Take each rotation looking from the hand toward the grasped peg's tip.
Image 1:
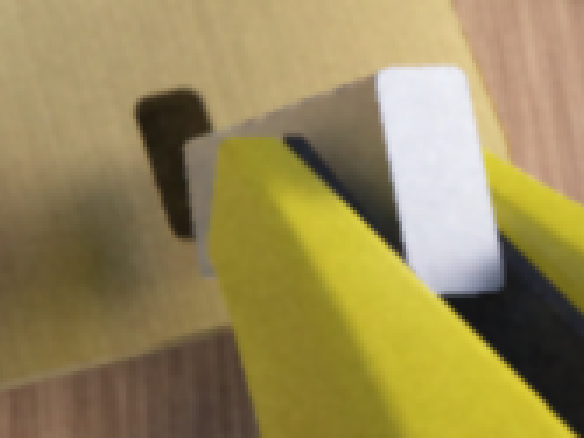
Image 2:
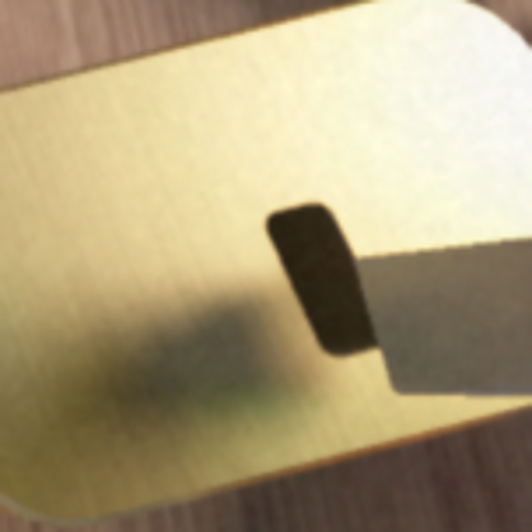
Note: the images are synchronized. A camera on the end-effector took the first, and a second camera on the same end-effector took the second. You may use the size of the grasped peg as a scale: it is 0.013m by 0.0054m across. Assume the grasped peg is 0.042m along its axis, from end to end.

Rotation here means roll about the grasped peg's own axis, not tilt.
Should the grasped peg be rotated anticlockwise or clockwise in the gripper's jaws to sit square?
Clockwise
